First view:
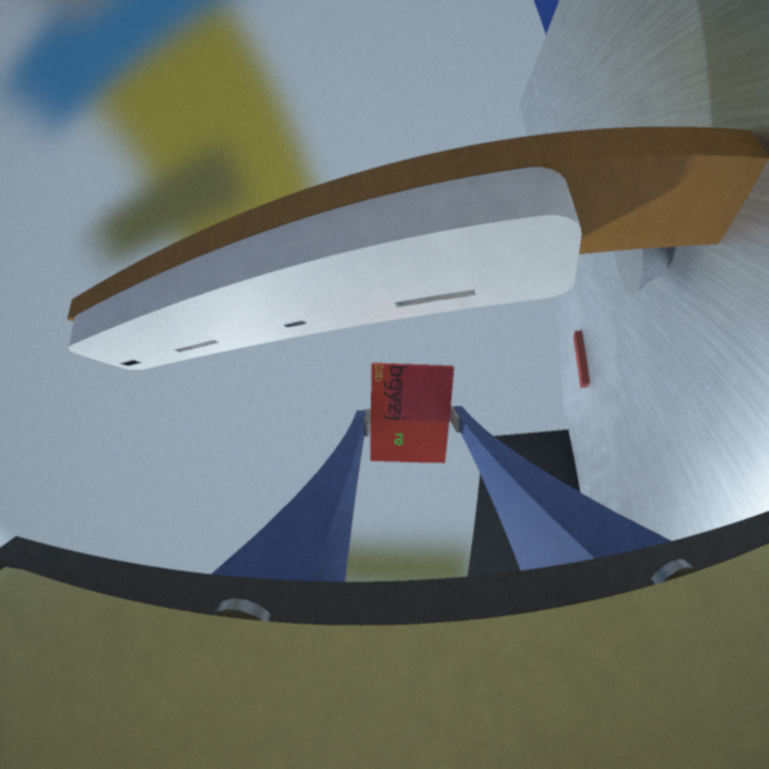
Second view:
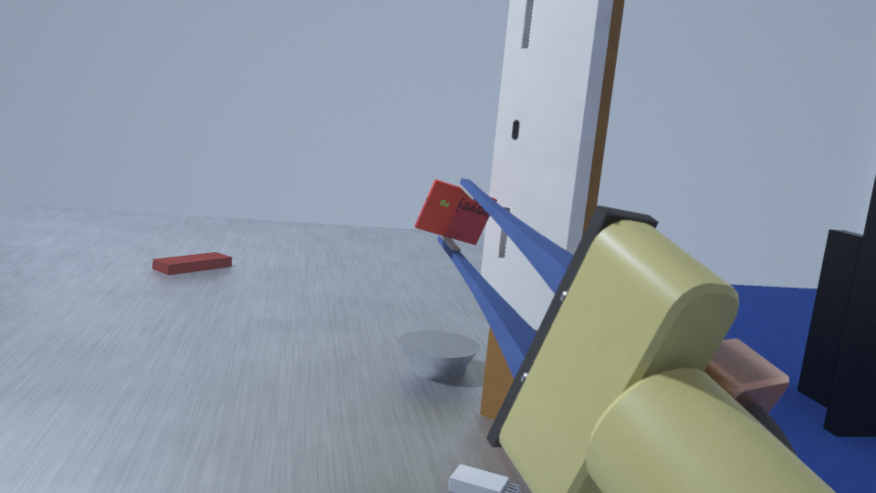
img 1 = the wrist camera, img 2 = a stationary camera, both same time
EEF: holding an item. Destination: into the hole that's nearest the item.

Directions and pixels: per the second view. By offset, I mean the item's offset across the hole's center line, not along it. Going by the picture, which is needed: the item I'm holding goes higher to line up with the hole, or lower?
lower
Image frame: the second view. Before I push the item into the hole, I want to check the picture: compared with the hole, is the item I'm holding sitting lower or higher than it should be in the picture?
higher
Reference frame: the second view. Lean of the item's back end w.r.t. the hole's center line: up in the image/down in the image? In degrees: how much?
up, 21 degrees
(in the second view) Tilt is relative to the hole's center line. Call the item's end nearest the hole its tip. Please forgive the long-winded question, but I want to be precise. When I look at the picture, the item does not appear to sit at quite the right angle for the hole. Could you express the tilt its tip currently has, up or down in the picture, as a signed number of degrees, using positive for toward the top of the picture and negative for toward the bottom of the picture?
-21°
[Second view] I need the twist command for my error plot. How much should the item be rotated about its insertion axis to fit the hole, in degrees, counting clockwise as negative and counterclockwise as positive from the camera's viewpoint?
19°
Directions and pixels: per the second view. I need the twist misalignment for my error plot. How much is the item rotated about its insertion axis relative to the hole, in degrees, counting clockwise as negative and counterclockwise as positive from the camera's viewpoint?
-19°
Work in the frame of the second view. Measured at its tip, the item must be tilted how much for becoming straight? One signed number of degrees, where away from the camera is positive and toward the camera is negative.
+26°
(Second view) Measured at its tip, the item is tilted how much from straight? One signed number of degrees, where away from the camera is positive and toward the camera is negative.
-26°
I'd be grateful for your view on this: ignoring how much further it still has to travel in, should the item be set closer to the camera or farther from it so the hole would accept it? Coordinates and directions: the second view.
farther
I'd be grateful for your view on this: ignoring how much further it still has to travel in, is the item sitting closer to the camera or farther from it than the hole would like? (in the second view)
closer
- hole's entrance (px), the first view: (434, 298)
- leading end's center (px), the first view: (412, 364)
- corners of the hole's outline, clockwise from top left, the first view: (394, 302), (474, 289), (476, 294), (397, 307)
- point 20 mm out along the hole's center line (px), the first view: (439, 360)
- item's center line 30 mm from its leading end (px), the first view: (407, 455)
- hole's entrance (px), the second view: (504, 233)
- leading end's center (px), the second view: (486, 222)
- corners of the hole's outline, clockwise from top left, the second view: (503, 207), (510, 208), (504, 259), (498, 257)
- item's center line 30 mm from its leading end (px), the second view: (428, 204)
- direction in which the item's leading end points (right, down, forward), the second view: [0.88, 0.24, 0.41]
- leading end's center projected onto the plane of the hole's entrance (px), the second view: (510, 219)
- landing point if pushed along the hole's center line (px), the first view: (409, 299)
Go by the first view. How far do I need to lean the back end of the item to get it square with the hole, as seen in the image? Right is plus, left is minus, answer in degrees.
6°
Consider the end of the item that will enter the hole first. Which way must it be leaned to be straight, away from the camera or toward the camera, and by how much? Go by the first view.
Away from the camera, 33°
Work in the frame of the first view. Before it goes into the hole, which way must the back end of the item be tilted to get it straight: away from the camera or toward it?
The back end must be tilted 33° toward the camera.
